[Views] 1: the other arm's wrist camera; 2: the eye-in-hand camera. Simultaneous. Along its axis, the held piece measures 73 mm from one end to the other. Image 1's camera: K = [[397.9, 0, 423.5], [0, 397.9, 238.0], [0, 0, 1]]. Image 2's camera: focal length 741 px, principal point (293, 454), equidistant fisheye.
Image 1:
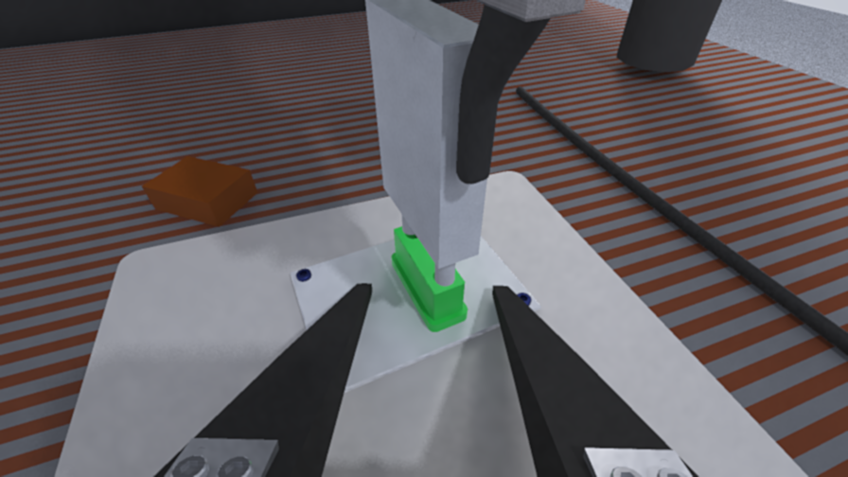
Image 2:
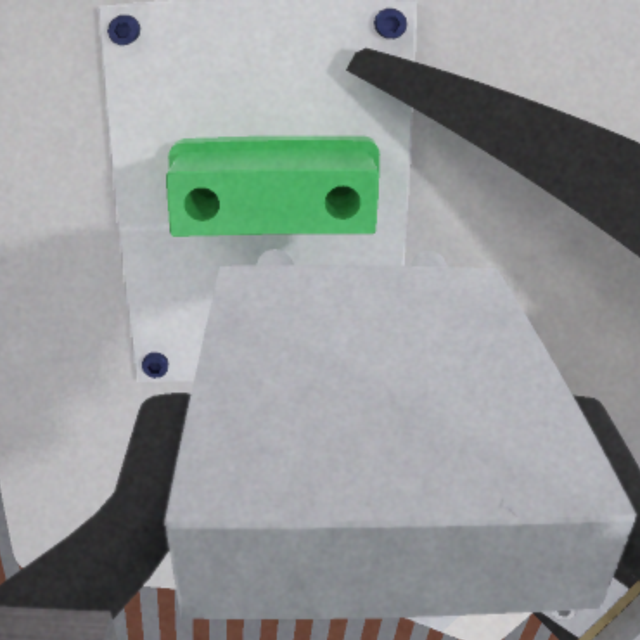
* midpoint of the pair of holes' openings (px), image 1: (426, 253)
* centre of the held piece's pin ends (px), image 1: (426, 253)
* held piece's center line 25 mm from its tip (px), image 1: (426, 194)
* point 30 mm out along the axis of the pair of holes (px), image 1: (426, 191)
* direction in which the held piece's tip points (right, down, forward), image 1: [0.01, 0.73, 0.68]
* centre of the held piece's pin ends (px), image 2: (351, 264)
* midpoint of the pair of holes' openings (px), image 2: (272, 202)
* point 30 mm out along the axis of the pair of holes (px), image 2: (267, 260)
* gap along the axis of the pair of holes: 15.5 mm
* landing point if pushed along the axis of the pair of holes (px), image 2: (346, 234)
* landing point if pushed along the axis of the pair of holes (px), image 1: (427, 283)
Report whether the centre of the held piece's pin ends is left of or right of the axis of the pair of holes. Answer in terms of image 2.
right
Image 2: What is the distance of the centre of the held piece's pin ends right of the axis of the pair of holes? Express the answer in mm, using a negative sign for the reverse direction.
13.6
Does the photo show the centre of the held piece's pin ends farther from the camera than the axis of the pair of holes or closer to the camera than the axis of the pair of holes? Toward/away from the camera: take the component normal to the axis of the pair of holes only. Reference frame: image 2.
farther
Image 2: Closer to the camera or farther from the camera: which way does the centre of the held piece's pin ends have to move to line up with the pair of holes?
closer
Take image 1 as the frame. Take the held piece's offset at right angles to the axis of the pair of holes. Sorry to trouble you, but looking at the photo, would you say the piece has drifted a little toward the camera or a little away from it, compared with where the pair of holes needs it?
toward
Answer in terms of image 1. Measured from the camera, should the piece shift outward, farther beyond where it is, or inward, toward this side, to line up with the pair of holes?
Outward
